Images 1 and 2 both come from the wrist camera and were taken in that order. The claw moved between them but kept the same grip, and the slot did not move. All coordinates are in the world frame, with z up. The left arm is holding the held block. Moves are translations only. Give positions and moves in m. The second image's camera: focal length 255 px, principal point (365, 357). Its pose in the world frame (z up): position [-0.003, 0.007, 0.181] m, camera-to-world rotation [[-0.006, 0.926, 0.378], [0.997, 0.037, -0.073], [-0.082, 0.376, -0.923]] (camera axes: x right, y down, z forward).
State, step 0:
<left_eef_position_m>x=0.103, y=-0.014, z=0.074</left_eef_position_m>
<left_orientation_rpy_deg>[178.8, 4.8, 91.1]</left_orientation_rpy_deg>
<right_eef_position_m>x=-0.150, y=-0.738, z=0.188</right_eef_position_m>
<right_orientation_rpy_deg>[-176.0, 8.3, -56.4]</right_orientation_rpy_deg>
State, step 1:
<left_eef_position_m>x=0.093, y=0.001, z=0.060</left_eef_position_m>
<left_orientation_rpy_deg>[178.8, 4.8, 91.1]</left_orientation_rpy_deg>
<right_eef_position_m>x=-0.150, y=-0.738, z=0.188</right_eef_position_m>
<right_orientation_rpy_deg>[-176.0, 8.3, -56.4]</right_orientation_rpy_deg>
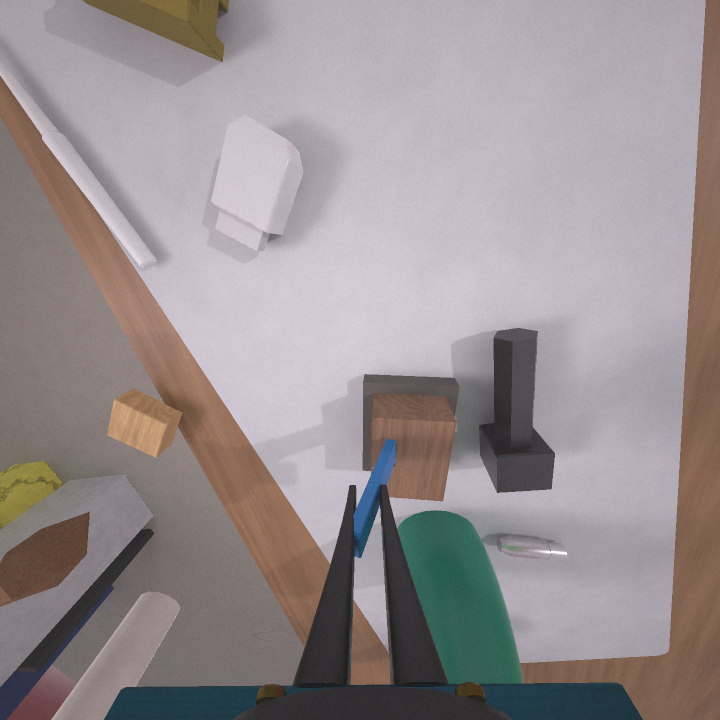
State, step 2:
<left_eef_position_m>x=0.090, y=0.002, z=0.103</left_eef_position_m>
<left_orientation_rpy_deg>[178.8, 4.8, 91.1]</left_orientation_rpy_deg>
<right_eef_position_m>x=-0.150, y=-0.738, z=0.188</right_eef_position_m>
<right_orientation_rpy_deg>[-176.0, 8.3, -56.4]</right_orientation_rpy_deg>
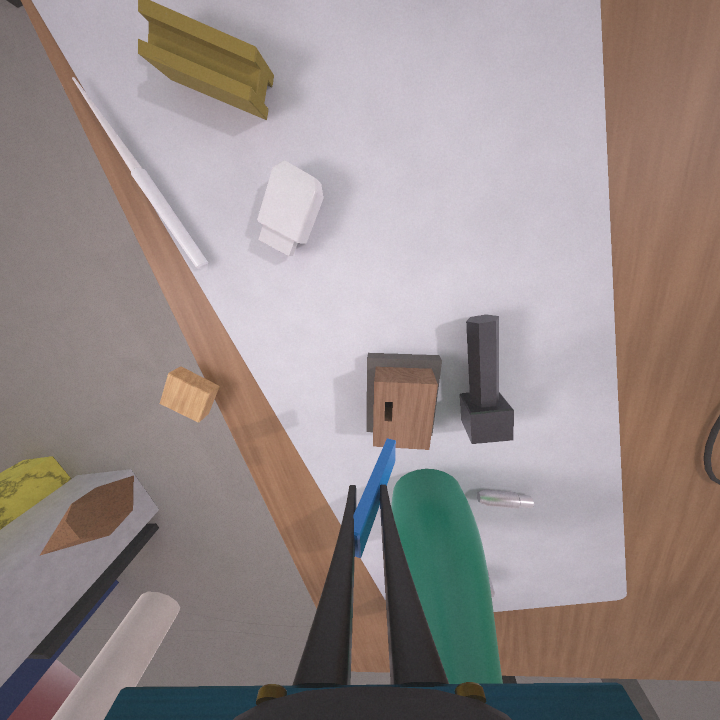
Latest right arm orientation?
[-176.0, 8.3, -56.4]
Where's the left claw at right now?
x=0.090, y=0.002, z=0.103
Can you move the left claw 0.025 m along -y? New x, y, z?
x=0.090, y=-0.023, z=0.103
